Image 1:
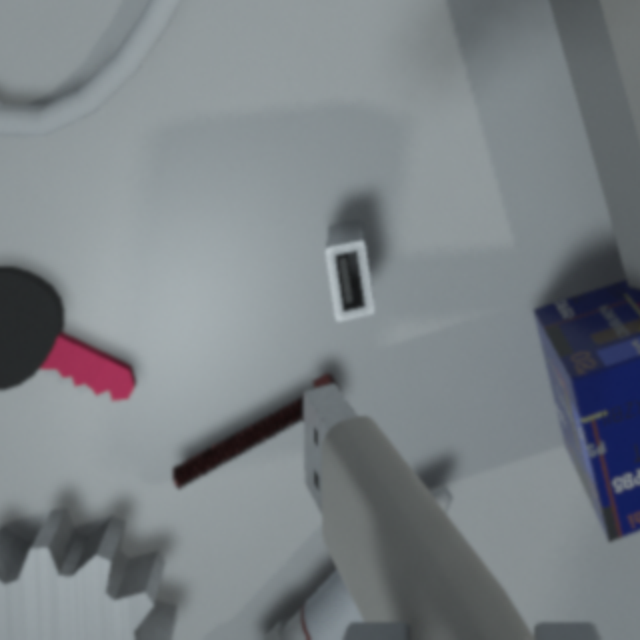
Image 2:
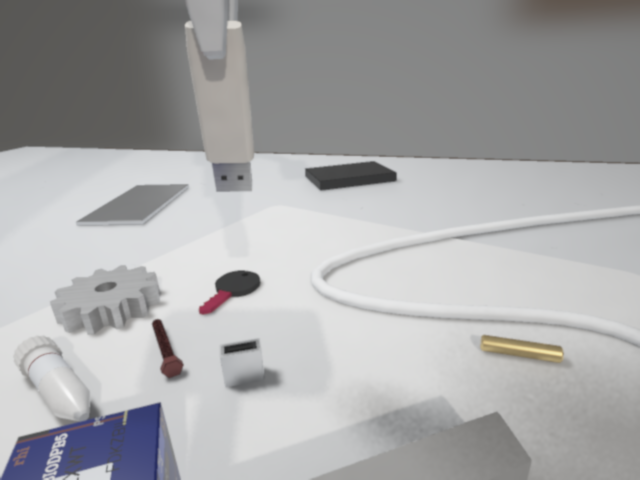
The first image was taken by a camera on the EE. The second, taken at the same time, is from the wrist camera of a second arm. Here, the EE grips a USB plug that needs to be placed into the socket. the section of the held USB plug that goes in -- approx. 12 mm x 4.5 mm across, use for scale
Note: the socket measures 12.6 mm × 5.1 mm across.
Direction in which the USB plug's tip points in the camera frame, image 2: [-0.04, 0.73, 0.68]
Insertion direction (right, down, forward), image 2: [0.04, 0.91, 0.41]

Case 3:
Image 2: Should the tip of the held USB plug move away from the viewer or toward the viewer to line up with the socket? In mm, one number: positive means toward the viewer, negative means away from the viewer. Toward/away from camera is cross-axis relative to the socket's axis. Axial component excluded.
+4
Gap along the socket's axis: 62 mm
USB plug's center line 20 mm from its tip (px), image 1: [372, 517]
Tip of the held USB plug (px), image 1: [319, 432]
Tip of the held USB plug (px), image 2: [234, 188]
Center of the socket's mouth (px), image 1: [350, 281]
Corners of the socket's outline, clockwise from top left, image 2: [223, 346], [256, 340], [257, 348], [223, 354]
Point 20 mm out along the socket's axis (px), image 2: [233, 303]

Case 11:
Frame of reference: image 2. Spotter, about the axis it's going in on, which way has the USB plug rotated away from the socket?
Clockwise

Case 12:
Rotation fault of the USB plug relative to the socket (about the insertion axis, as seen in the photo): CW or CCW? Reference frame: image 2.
CW
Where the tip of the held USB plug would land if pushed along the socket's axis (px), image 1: [327, 259]
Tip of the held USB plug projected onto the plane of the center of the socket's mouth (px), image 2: [253, 338]
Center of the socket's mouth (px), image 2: [240, 347]

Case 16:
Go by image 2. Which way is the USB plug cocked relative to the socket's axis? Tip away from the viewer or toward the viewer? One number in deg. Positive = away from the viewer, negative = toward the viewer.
+19

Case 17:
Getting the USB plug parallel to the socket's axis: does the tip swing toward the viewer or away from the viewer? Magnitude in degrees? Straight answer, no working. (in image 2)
19 degrees toward
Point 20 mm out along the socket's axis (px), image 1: [351, 323]
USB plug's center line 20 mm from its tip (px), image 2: [227, 134]

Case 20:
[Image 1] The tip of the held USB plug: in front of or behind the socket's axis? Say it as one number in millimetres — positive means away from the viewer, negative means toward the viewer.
-5

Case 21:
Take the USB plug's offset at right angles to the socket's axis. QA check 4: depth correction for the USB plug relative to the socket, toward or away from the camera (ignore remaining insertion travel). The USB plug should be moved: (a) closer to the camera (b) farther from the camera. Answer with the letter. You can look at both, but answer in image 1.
b
